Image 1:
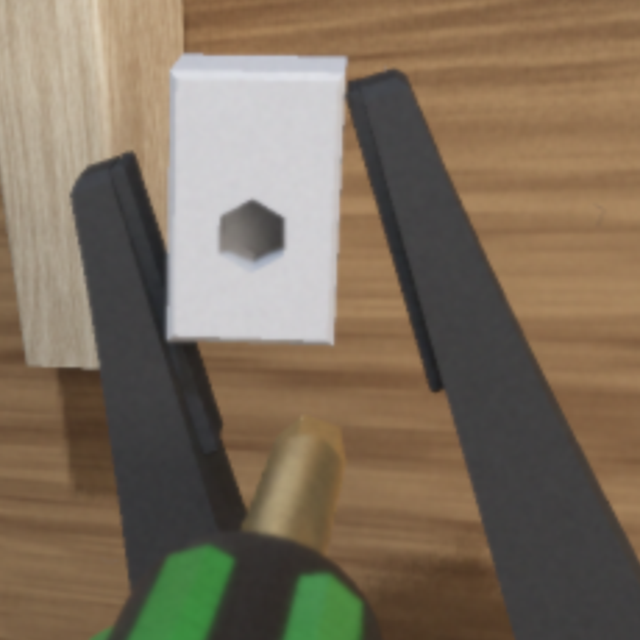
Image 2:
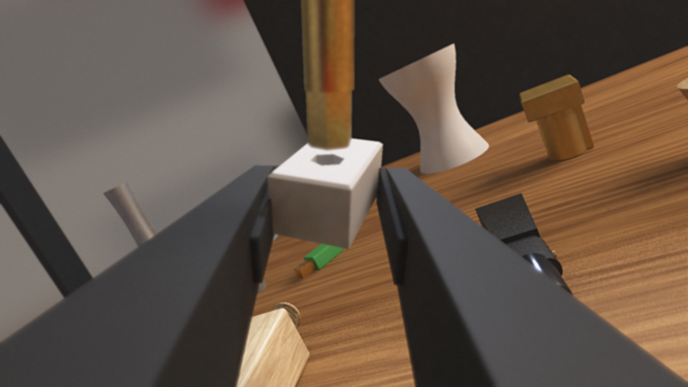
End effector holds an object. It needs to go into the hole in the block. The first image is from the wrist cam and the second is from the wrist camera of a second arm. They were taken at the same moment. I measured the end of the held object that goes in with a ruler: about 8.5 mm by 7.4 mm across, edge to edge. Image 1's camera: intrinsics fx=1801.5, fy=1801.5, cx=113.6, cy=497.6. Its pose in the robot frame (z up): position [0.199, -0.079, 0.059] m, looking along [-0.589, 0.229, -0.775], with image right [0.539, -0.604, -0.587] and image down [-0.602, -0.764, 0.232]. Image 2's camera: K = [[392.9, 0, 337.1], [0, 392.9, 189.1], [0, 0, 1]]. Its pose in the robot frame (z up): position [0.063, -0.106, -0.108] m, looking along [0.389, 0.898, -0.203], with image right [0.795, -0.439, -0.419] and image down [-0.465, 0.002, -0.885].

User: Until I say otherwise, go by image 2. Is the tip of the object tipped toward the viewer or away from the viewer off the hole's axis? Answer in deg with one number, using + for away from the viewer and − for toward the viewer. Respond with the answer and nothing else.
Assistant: -4
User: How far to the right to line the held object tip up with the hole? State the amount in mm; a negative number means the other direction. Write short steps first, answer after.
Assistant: Tip at [330, 145], hole at [327, 159]
Gap along the axis ≈ 11.9 mm
Pushed straight in, it lands at [329, 203]
Its miss has a component of 2.3 px to the right
Scale that way ≈ 4.5 px/mm
Offset = 2.3 / 4.5 = 0.5 mm
So: -0.5
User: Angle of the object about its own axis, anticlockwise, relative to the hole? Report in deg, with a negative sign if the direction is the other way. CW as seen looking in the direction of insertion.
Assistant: 12
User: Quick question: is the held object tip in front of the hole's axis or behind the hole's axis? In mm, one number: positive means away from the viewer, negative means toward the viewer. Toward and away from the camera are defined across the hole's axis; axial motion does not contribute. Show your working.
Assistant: Image 2: tip at [330, 145], hole at [327, 159]
Image 1: tip at [311, 448], hole at [251, 236]
Let g be the gap along the axis, d the offset away from image 2's camera, and s the offset to the right in image 2
s ≈ 0.5 mm
In image 2 it looks 2.6 mm out along the axis: 0.93 g + 0.36 d = 2.6
In image 1 it looks 21.6 mm out along the axis: 0.22 g - 0.83 d - 0.52 s = 21.6
Solving: g = 11.8 mm, d = -23.2 mm
So: -23.2
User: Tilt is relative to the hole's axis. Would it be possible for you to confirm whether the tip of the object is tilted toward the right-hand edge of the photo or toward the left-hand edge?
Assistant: It is tilted toward the right-hand edge.
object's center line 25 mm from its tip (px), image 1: [292, 512]
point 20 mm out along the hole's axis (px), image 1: [241, 276]
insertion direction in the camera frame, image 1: [0.13, -0.35, 0.93]
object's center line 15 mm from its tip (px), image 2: [328, 58]
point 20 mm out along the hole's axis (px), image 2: [328, 77]
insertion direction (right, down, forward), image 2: [-0.02, 0.90, 0.43]
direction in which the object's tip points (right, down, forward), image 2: [0.01, 0.93, 0.36]
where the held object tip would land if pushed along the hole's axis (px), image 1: [314, 417]
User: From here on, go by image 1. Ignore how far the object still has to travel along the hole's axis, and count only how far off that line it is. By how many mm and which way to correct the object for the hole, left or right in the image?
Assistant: 10.5 mm left
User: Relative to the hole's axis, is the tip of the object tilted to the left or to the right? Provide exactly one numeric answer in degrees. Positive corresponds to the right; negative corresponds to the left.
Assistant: 3
